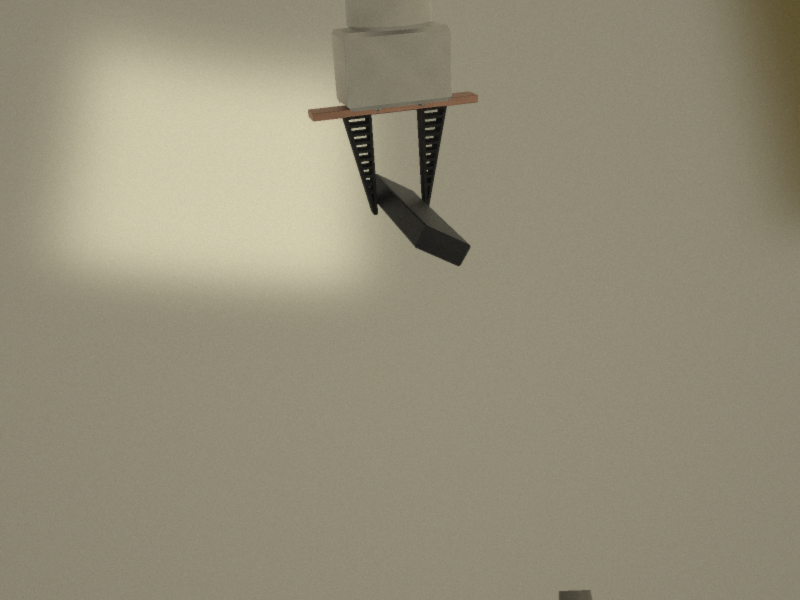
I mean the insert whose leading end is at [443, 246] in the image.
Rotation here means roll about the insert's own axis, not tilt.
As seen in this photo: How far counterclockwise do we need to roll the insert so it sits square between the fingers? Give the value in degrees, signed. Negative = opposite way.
32

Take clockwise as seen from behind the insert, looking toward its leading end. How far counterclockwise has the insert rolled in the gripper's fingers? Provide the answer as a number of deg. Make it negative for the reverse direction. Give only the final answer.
32

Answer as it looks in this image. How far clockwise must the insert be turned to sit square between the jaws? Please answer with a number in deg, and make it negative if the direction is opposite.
-32
